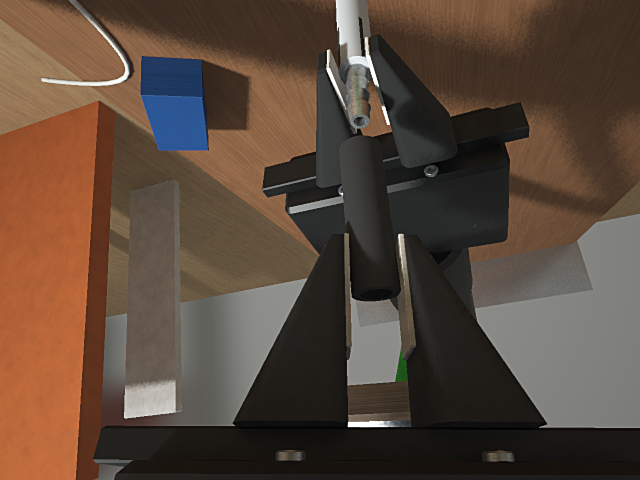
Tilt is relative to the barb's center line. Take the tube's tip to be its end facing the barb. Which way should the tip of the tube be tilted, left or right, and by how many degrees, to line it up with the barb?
Right, 2.1 degrees
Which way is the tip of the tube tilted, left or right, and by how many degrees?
Left, 2.1 degrees
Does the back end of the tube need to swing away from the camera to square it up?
No
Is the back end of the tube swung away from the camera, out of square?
Yes
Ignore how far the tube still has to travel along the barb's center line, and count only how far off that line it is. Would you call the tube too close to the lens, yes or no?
Yes
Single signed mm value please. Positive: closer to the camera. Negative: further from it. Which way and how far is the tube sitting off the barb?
1.4
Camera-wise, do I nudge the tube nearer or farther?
farther
